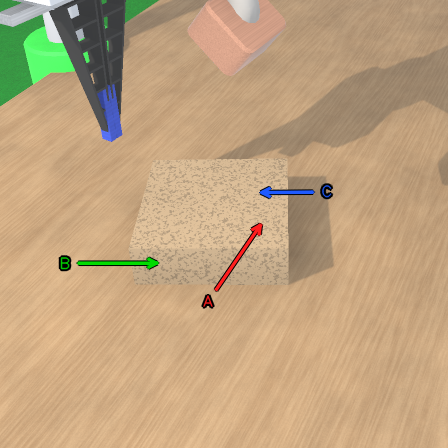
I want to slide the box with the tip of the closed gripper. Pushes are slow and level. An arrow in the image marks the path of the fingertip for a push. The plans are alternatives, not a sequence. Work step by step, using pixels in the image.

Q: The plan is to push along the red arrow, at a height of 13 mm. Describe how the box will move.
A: Center of mass: (215, 217)
Path: (216, 289) to (260, 225)
Looking along the push, its line passes 30 mm right of the center of mass.
Pushing on the right turns it counterclockwise.
Answer: It slides, and turns counterclockwise by about 35° (seen from above).

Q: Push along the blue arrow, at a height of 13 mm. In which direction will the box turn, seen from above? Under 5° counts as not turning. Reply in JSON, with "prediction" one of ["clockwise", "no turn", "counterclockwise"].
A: Center of mass: (215, 217)
Path: (312, 192) to (261, 192)
Looking along the push, its line passes 30 mm right of the center of mass.
Pushing on the right turns it counterclockwise.
Answer: {"prediction": "counterclockwise"}
